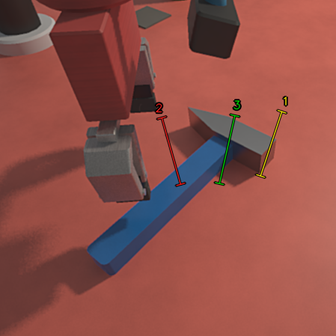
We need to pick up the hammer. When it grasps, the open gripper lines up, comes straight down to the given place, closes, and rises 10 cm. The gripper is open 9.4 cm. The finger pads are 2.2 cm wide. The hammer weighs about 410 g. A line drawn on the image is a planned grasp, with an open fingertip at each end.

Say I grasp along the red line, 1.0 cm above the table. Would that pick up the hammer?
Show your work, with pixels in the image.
Open fingertips: (161, 117) and (180, 184)
Way in: a finger hits the hammer at (166, 182).
Answer: No
